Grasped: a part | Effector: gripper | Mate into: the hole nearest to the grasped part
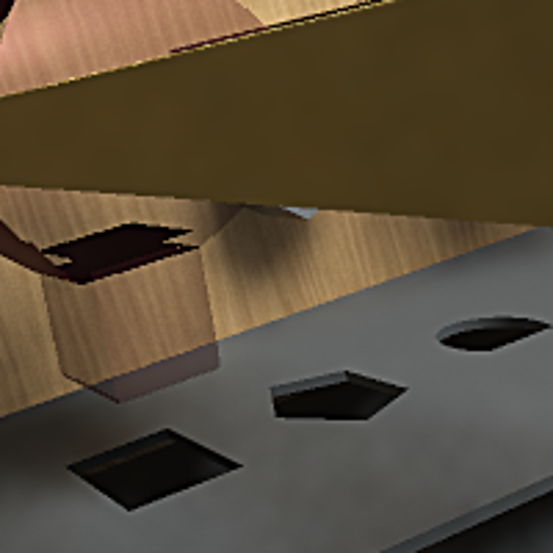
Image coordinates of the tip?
[138, 373]
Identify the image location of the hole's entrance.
[149, 466]
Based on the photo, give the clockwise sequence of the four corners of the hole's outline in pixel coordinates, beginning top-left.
[64, 466], [167, 428], [244, 466], [129, 511]
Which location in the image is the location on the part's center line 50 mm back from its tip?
[76, 61]
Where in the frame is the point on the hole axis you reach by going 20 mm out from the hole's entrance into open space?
[126, 351]
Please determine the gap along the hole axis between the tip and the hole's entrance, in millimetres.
16.2 mm
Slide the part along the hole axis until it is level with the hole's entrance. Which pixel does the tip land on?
[156, 466]
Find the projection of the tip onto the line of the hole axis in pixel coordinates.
[130, 373]
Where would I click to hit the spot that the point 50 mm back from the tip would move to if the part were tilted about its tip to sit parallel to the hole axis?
[74, 61]
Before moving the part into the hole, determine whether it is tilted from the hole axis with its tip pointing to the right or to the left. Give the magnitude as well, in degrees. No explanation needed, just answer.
0 deg
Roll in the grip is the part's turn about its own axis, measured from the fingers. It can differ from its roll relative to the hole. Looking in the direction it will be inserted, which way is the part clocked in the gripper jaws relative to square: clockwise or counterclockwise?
Clockwise
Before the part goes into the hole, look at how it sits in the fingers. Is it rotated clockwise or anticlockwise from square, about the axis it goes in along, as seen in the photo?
It's rotated clockwise from square.
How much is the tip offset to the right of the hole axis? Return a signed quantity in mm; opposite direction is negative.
1.1
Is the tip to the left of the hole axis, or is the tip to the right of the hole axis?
right
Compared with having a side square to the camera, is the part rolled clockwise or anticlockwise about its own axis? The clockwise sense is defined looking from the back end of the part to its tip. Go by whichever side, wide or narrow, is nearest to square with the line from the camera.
anticlockwise
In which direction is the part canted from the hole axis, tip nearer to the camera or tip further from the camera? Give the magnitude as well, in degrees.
0 deg
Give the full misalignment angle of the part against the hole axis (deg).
0 deg
